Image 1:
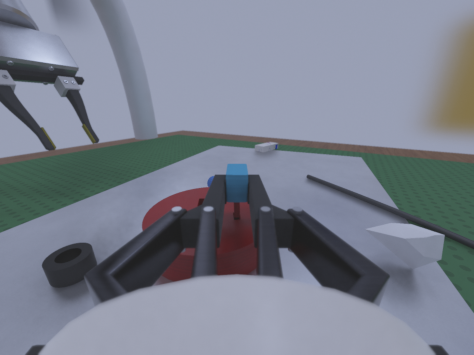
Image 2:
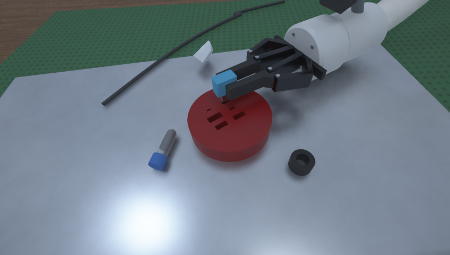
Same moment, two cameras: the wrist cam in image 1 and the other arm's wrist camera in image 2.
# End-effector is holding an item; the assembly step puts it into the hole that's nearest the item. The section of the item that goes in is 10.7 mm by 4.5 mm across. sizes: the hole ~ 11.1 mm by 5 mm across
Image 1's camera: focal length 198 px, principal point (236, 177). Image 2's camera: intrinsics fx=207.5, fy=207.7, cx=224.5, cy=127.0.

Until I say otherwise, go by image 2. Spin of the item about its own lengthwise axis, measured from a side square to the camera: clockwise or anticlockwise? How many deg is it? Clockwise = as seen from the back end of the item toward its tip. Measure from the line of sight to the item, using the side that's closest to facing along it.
Can't tell exactly from this view: probably between 10° anticlockwise and 49° anticlockwise. I'd look again from closer, or from another side.
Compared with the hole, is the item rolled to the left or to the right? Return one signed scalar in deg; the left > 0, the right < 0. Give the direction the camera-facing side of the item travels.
4
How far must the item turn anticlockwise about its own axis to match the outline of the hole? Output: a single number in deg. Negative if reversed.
4
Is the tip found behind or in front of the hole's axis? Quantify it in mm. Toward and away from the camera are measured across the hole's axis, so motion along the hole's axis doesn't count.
0.1 mm behind
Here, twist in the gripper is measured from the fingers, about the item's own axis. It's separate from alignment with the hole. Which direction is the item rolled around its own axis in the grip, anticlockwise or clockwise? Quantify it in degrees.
0°
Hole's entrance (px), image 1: (236, 215)
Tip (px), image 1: (236, 214)
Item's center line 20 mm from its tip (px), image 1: (236, 191)
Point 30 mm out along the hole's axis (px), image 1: (236, 180)
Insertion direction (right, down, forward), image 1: [0.00, 0.94, 0.35]
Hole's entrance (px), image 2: (225, 101)
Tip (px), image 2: (225, 100)
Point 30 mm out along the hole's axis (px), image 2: (224, 83)
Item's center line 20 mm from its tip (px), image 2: (224, 88)
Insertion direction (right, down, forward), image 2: [0.06, 0.59, 0.80]
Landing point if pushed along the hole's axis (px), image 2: (225, 101)
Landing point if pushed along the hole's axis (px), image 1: (236, 215)
